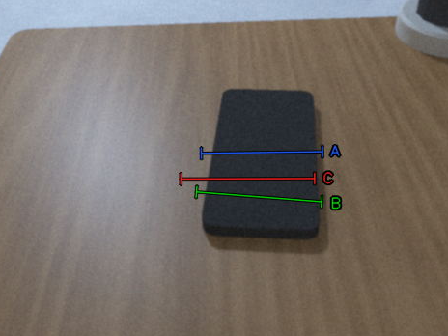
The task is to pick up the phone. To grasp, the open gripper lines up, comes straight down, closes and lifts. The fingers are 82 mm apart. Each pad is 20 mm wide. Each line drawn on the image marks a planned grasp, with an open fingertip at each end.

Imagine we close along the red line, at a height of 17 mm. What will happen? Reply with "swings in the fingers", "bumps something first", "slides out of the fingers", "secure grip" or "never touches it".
never touches it
